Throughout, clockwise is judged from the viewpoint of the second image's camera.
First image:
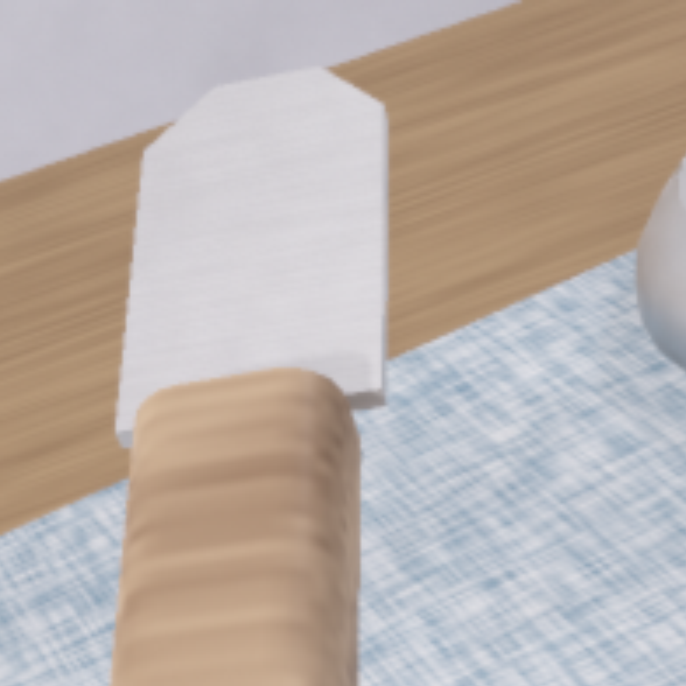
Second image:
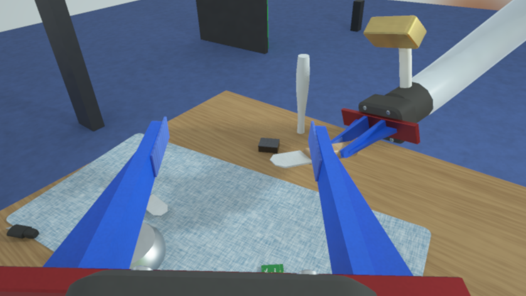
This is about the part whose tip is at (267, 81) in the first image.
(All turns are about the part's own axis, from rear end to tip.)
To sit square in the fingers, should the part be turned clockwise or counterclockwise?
Counterclockwise
